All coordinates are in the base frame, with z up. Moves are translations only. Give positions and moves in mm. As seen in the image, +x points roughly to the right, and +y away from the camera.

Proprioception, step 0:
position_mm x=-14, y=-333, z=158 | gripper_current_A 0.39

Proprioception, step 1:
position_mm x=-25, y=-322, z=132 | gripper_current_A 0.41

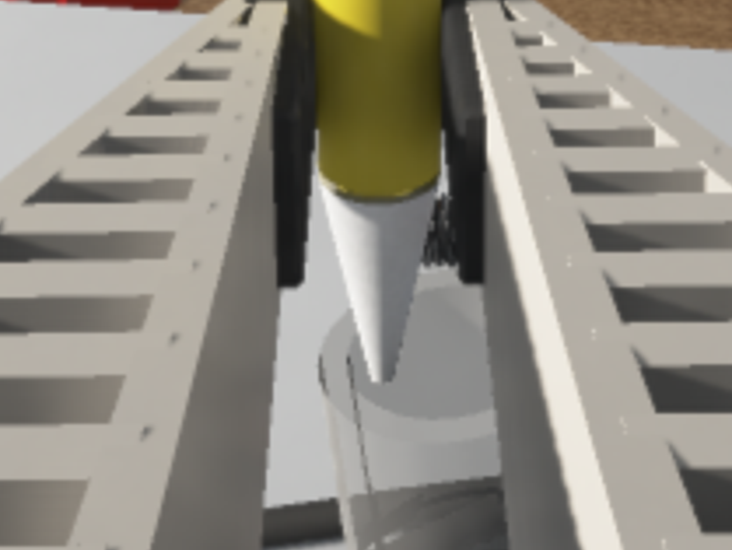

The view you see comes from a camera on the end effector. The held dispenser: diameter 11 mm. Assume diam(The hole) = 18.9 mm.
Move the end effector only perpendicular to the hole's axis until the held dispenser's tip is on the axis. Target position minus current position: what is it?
x=6, y=3, z=0

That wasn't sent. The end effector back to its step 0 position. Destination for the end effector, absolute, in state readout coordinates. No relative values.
x=-14, y=-333, z=158

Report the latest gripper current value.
0.41 A
